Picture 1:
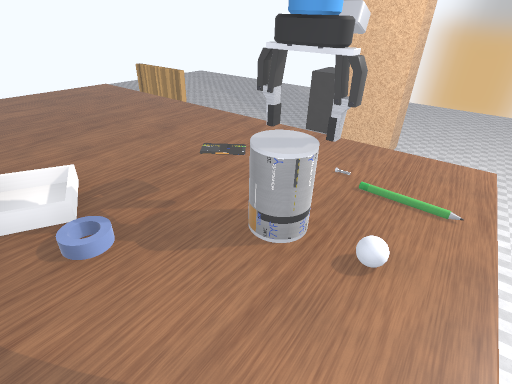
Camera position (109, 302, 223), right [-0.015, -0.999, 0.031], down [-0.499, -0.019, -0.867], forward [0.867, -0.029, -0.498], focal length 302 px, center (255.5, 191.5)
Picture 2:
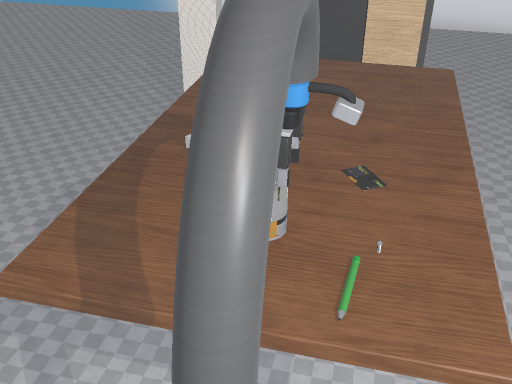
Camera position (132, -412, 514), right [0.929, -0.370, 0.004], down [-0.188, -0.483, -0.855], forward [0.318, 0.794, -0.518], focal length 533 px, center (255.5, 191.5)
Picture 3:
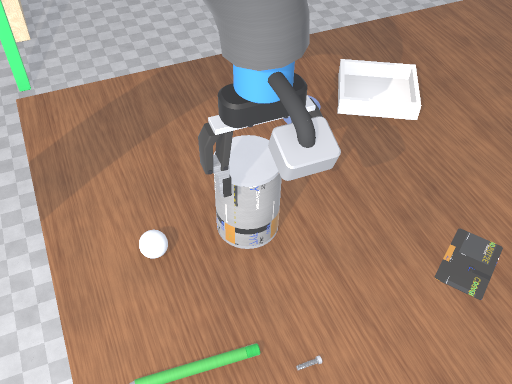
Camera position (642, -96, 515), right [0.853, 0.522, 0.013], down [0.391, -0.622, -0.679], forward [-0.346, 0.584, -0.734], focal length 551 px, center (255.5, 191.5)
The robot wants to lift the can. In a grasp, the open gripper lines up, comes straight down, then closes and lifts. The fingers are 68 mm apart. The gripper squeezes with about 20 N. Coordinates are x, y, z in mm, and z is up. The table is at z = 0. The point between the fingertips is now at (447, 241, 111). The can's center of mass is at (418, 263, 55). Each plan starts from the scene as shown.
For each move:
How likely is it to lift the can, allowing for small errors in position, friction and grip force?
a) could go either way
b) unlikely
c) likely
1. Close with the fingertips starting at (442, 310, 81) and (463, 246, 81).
b
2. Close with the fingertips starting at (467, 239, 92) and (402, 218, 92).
b
